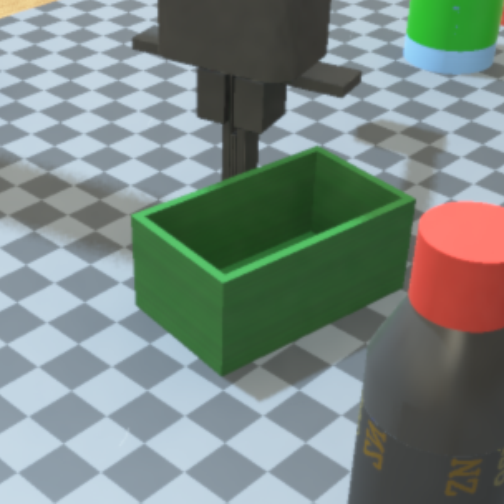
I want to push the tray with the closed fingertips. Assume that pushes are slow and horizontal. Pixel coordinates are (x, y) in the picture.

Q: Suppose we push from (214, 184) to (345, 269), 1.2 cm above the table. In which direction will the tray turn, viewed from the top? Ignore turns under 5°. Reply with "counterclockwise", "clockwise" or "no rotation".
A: clockwise
